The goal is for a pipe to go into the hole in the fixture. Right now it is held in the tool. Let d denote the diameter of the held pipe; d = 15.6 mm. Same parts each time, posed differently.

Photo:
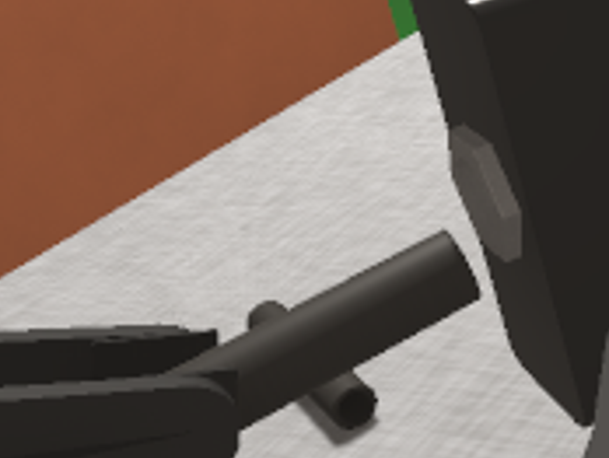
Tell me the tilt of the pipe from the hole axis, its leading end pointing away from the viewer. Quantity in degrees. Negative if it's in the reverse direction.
-2
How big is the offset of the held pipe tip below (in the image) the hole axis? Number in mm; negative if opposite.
11.4
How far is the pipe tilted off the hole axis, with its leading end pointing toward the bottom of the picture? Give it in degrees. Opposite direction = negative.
-5
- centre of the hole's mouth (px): (475, 196)
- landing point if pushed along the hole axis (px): (501, 246)

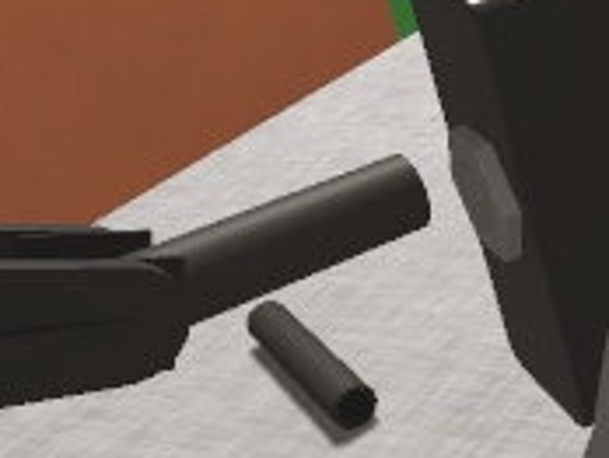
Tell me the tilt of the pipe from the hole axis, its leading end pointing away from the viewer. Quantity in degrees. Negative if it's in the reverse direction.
10
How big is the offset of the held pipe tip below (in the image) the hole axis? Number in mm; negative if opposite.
-5.9
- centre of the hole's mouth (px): (475, 196)
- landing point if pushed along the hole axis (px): (467, 168)

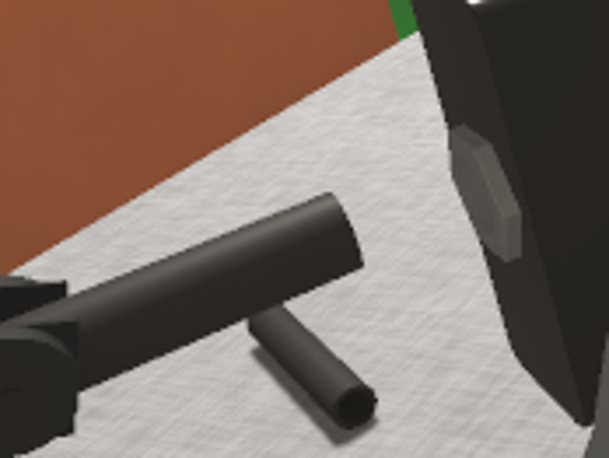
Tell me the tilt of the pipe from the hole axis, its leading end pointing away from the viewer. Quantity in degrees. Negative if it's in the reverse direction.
3
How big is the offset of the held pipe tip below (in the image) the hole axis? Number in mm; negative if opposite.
-3.4
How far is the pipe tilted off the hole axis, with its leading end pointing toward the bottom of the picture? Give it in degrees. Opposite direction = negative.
-1
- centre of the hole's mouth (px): (475, 196)
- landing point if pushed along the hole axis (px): (480, 176)

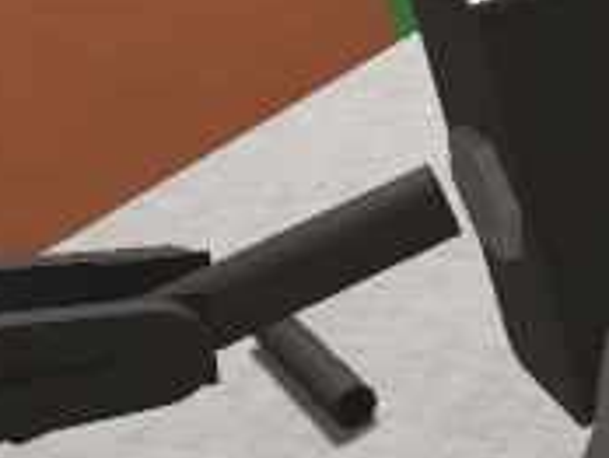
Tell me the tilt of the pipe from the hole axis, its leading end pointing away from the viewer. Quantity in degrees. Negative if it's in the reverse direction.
-16
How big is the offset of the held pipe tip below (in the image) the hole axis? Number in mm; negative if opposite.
-1.9
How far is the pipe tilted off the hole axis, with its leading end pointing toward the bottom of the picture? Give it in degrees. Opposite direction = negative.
-4
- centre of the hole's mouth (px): (475, 196)
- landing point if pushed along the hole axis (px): (474, 186)

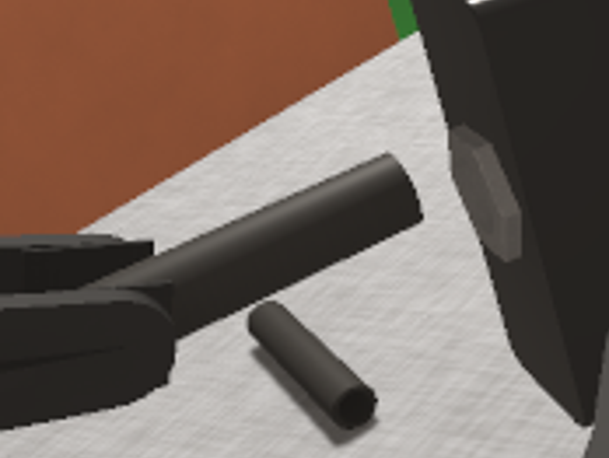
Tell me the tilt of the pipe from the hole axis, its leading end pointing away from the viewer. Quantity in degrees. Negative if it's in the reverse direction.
4
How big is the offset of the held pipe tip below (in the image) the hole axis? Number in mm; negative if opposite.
-7.0
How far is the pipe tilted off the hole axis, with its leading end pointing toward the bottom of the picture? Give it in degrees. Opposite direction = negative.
-4
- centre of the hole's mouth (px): (475, 196)
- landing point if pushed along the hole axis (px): (462, 164)

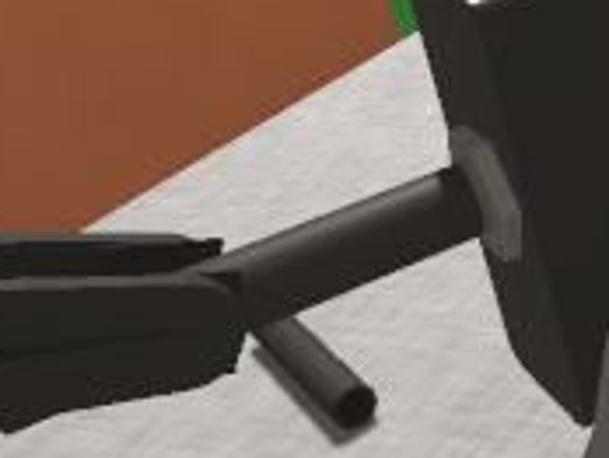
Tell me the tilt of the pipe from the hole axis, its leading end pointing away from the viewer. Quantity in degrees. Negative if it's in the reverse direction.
0
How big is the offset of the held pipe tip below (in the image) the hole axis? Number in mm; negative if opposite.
0.0
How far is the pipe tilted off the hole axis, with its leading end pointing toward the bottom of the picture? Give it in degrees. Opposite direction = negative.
0
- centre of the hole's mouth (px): (475, 196)
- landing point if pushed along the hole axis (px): (475, 196)

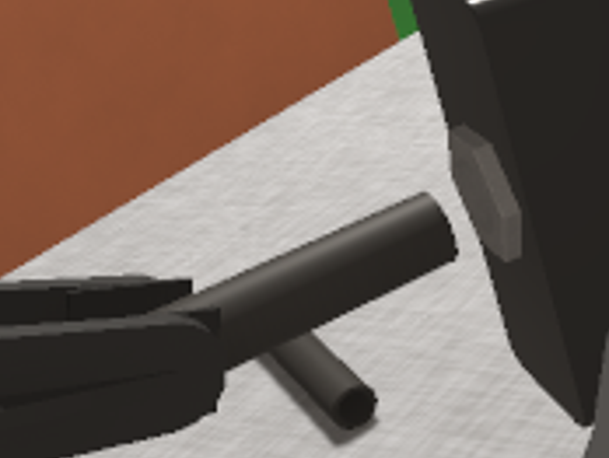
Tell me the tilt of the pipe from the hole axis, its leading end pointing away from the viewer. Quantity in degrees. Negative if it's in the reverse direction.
6
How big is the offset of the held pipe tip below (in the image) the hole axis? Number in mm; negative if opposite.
2.7
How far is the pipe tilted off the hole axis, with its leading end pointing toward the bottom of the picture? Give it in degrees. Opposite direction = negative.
-3
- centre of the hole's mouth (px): (475, 196)
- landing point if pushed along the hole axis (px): (476, 210)

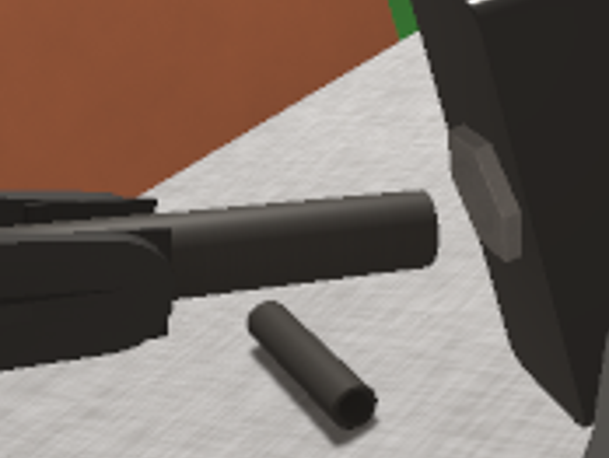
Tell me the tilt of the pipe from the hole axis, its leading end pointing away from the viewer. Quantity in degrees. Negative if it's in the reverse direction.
9
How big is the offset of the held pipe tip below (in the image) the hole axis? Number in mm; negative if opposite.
2.1
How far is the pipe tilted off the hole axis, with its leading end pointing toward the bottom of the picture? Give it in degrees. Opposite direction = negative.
16
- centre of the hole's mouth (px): (475, 196)
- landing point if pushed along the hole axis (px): (478, 206)
